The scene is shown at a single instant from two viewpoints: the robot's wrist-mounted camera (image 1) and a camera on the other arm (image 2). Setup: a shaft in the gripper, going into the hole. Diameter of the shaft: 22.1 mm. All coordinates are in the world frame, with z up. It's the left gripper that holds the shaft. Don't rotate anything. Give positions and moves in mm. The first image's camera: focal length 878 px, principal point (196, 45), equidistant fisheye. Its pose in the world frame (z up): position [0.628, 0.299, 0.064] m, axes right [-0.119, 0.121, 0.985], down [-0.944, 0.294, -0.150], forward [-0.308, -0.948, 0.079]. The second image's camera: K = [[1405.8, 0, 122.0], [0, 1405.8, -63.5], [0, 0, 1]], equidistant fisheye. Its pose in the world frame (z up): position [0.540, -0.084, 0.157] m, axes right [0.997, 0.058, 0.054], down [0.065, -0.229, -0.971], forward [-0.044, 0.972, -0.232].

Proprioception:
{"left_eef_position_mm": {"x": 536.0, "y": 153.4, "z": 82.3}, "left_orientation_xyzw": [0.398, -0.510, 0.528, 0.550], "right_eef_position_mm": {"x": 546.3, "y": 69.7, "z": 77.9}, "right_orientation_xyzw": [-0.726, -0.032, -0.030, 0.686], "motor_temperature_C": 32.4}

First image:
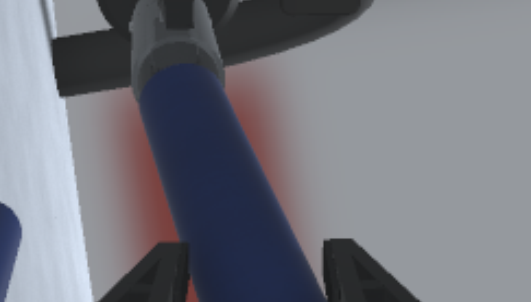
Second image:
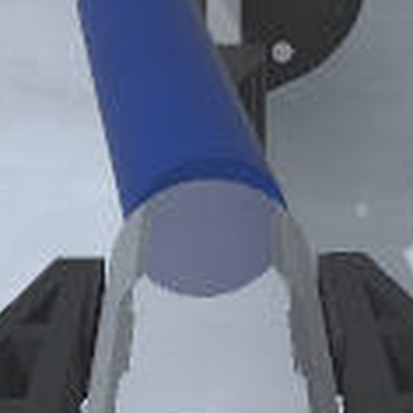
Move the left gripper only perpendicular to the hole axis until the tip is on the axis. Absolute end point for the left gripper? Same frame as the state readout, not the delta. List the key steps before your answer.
Now at {"x": 536.0, "y": 153.4, "z": 82.3}
Move by {"x": 0.2, "y": 0.0, "z": -0.1}
x: 536.0 + 0.2 = 536.2
y: 153.4 + 0.0 = 153.4
z: 82.3 - 0.1 = 82.2
=> {"x": 536.2, "y": 153.4, "z": 82.2}
